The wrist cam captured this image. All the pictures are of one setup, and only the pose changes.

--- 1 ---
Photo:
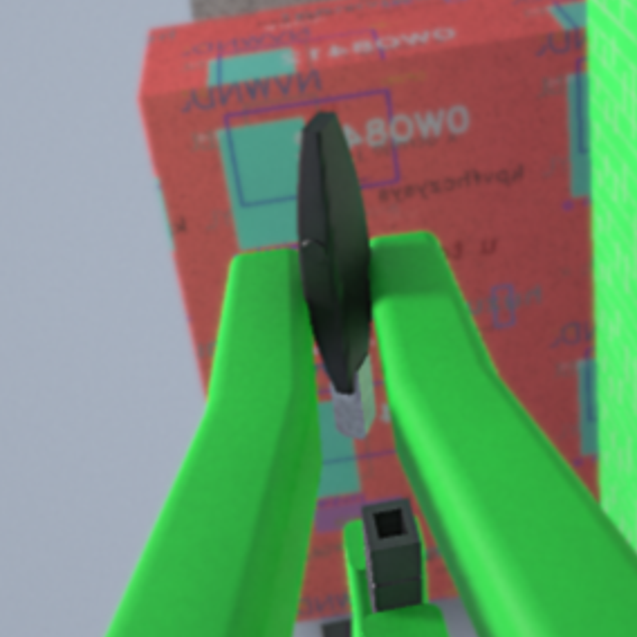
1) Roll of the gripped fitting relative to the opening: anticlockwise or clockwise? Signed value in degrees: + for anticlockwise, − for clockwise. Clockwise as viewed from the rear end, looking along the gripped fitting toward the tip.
-29.9
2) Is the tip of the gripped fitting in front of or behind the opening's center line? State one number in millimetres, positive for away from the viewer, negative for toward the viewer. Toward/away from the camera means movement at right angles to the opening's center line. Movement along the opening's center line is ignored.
-2
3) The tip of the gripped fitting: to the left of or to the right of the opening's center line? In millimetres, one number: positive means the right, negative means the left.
-3

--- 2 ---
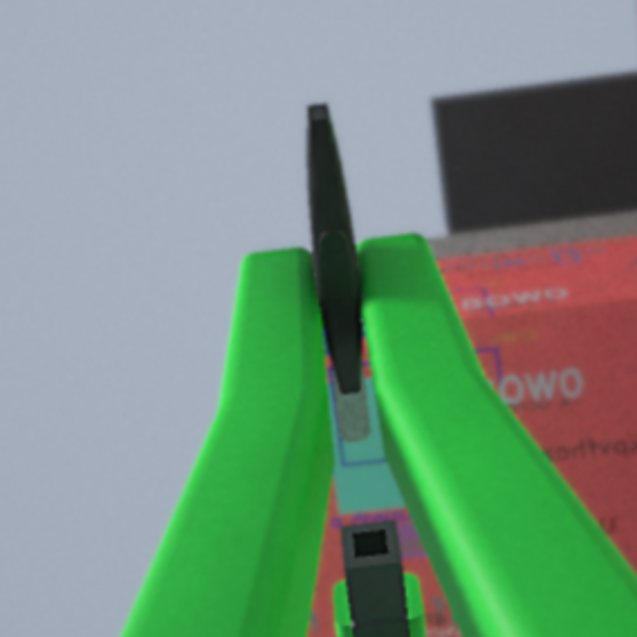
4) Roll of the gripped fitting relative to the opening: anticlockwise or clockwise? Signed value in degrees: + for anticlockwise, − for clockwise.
0.0
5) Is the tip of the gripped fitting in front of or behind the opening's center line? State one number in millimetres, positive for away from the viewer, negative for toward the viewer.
5
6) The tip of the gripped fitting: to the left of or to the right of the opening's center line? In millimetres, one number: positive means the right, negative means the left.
0

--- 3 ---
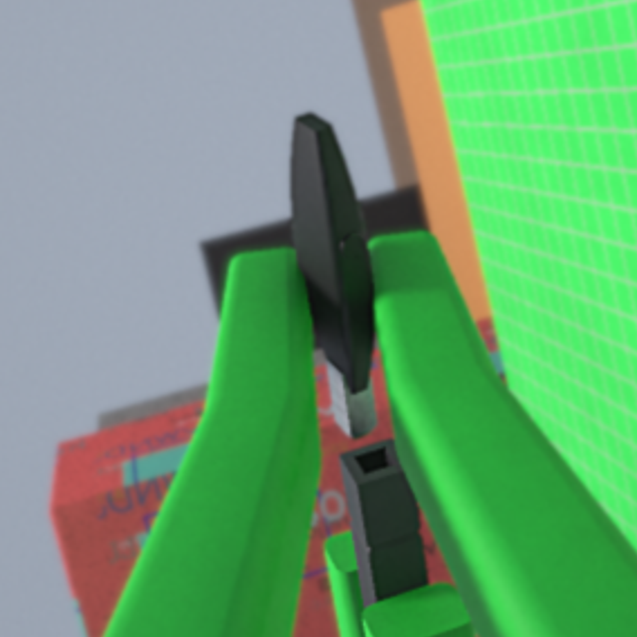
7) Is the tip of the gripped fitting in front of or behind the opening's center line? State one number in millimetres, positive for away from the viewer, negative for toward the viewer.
4
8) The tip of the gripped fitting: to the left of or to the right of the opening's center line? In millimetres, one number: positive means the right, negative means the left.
-1

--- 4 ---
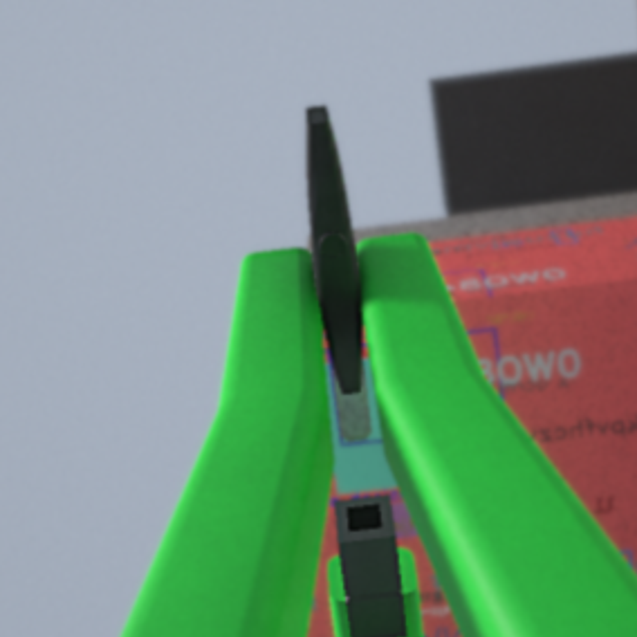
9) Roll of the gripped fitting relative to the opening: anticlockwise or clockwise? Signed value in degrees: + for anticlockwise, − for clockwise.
0.0
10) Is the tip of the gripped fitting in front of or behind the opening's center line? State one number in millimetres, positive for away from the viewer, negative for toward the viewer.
5

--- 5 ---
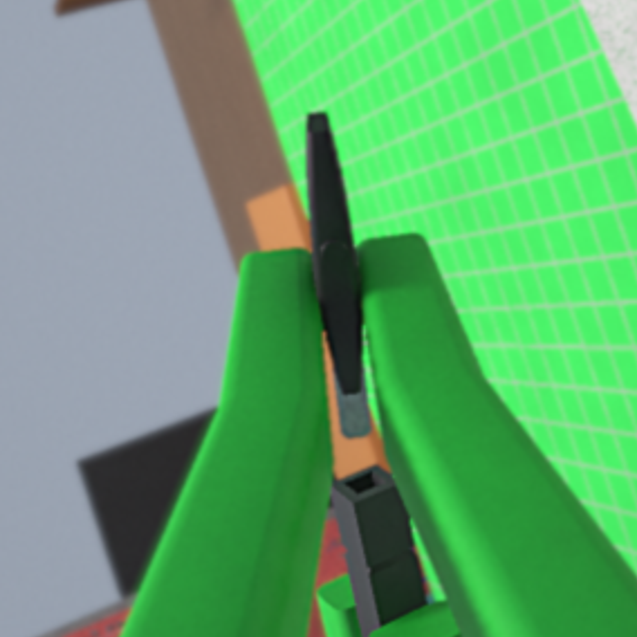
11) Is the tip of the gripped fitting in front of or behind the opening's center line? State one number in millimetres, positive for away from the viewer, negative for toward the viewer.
-2
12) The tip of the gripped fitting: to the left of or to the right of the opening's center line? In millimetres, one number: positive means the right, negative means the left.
0

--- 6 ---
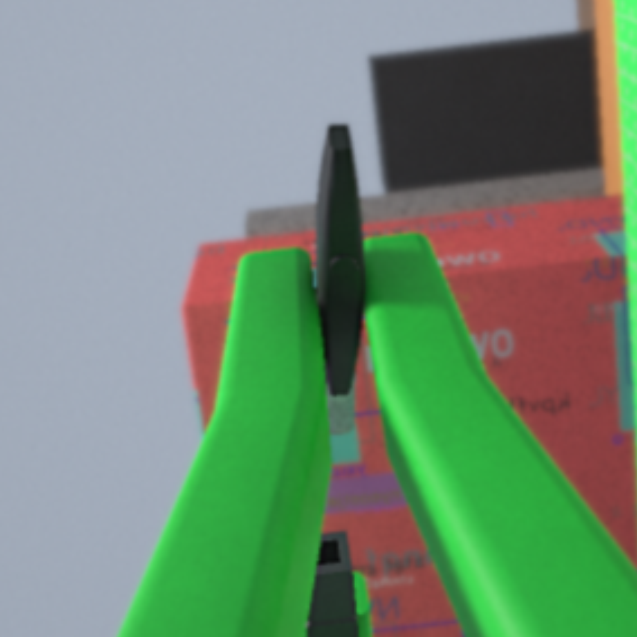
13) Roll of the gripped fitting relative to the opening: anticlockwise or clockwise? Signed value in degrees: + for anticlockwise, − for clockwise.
-1.5
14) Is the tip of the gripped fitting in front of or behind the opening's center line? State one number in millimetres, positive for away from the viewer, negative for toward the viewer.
-2
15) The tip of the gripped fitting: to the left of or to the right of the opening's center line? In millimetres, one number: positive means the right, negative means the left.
3
